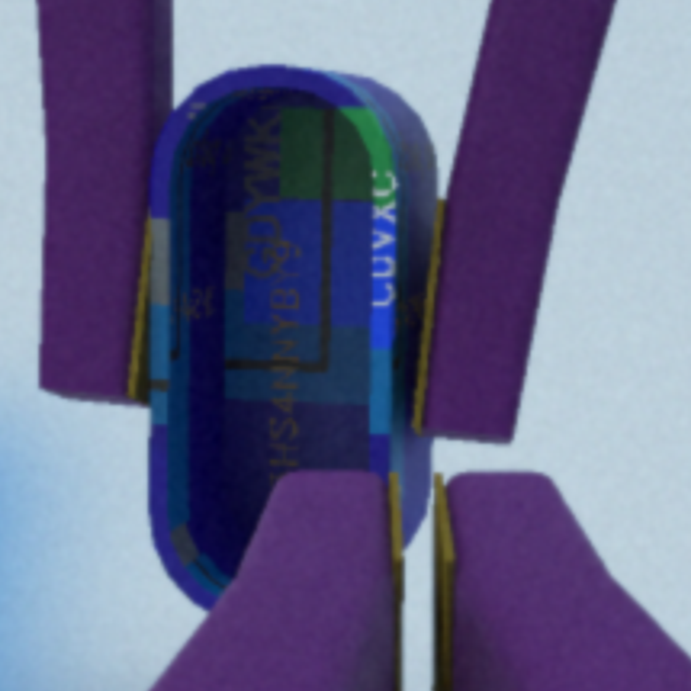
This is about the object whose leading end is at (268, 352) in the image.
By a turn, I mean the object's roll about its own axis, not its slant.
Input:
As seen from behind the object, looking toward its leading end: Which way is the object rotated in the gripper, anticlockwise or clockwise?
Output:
clockwise
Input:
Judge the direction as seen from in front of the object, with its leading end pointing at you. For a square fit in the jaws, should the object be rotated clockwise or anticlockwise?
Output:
clockwise
